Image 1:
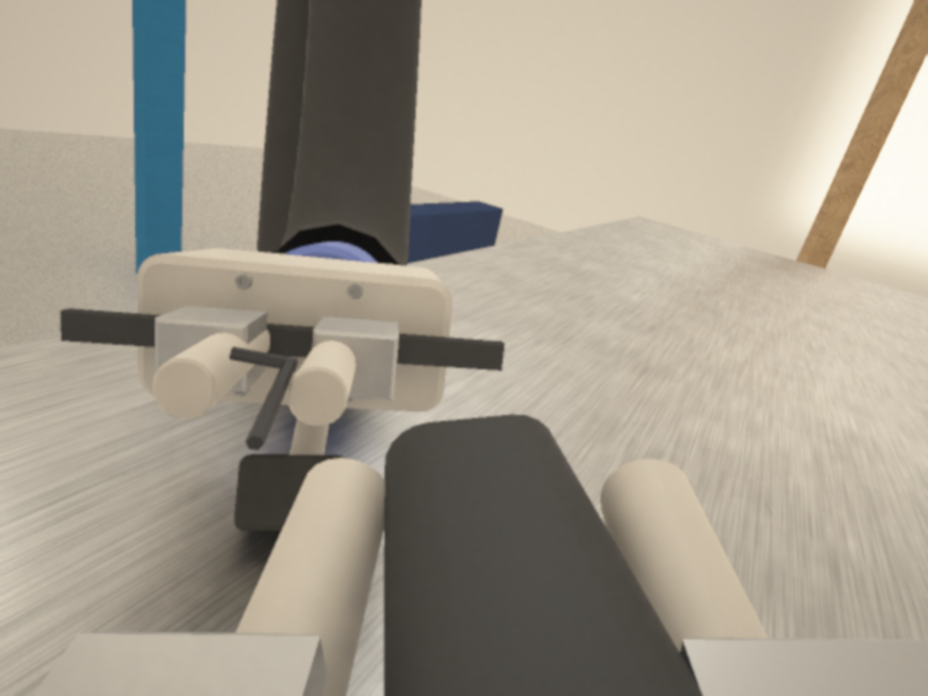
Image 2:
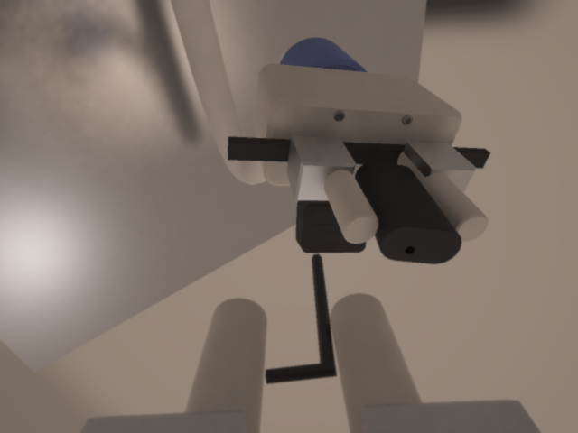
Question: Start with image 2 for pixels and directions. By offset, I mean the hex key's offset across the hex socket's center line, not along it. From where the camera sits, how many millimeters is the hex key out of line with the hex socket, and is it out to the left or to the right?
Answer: 29 mm, to the left

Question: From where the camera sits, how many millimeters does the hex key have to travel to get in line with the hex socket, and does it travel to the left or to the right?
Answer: 29 mm, to the right

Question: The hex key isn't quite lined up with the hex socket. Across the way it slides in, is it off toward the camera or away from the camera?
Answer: toward

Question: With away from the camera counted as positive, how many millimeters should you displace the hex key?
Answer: 16 mm

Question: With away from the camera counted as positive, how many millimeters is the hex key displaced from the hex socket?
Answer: -16 mm

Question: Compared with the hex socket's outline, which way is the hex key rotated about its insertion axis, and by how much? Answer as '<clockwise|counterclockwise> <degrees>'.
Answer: counterclockwise 17

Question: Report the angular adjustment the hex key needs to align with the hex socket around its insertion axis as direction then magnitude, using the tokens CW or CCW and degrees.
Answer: CW 17

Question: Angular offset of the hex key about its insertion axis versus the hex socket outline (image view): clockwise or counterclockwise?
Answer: counterclockwise
